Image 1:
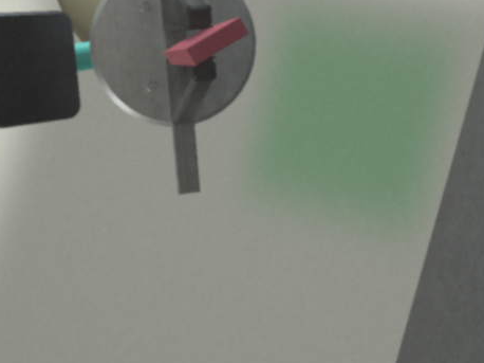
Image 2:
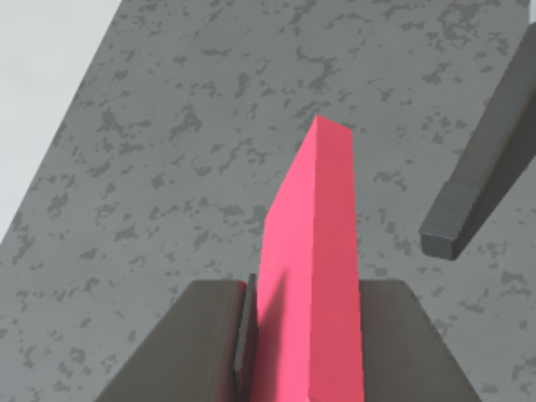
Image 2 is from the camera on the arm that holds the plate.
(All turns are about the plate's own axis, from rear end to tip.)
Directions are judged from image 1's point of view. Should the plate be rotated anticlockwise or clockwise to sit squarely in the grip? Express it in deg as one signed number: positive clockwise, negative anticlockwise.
26
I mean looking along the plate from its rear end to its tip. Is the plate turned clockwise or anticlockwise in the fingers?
Clockwise
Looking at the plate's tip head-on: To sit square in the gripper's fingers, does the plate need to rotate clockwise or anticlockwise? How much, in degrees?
26 degrees clockwise
